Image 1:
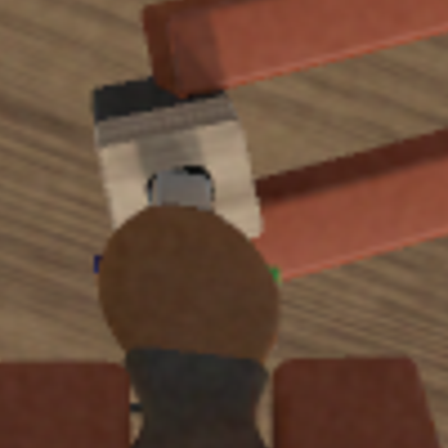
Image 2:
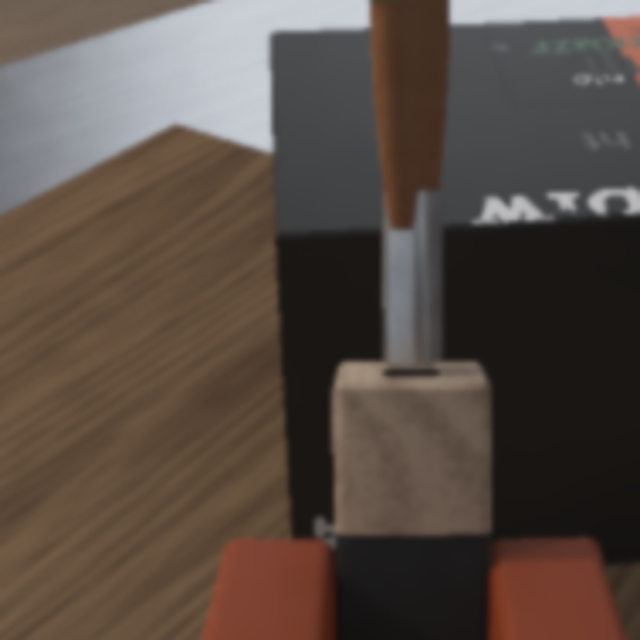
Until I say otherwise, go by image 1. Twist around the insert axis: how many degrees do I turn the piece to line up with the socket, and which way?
19°, counterclockwise
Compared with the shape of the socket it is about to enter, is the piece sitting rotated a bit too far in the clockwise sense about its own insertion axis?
Yes
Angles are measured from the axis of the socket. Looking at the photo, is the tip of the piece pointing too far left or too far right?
It's pointing too far right.
